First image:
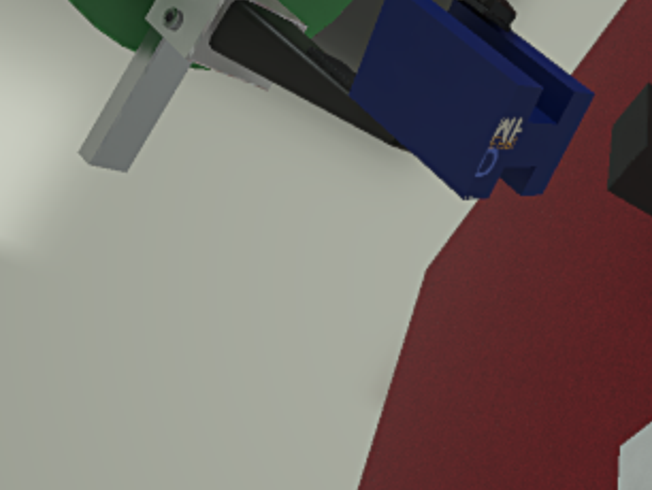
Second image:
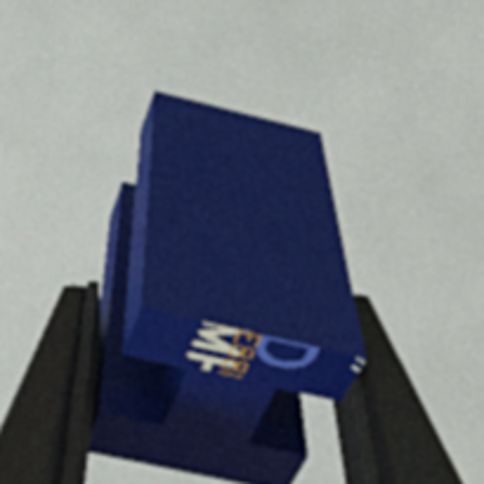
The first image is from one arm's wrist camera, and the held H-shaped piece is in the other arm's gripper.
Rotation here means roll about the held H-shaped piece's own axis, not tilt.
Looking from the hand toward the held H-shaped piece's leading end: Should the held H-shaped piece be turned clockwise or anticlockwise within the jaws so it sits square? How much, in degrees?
15° anticlockwise
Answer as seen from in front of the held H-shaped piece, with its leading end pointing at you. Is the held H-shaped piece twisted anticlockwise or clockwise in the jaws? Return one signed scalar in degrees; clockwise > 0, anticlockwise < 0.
-15
